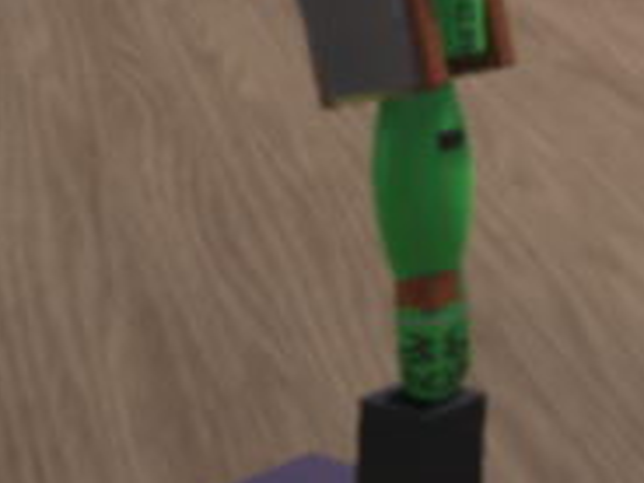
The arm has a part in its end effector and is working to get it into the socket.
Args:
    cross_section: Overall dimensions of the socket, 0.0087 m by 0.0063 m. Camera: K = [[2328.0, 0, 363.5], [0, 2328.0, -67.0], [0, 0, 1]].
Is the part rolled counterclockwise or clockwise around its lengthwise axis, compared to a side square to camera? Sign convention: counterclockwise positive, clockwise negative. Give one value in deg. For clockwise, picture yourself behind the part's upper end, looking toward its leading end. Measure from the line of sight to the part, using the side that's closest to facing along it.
-30.9

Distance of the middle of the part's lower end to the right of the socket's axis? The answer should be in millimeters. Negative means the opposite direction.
1.6

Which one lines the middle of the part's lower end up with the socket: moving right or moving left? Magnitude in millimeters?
Left, 1.6 mm

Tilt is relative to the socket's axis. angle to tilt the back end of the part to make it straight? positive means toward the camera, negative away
+7.4°

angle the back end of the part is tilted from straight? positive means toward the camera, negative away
-7.4°

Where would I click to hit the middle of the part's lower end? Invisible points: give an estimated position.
(436, 393)

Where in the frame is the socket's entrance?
(423, 395)

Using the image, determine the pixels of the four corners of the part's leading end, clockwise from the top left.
(414, 397), (434, 387), (459, 389), (438, 398)

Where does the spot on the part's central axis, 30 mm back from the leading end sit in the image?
(421, 143)

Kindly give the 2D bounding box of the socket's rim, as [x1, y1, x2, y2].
[380, 379, 465, 411]

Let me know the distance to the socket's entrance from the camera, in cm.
28.4 cm

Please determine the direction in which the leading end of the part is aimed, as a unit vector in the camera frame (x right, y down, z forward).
[0.06, 1.00, 0.03]

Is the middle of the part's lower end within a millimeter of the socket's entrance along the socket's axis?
Yes

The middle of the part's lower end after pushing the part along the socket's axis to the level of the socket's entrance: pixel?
(436, 397)

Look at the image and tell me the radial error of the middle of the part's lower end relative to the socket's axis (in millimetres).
1.7 mm
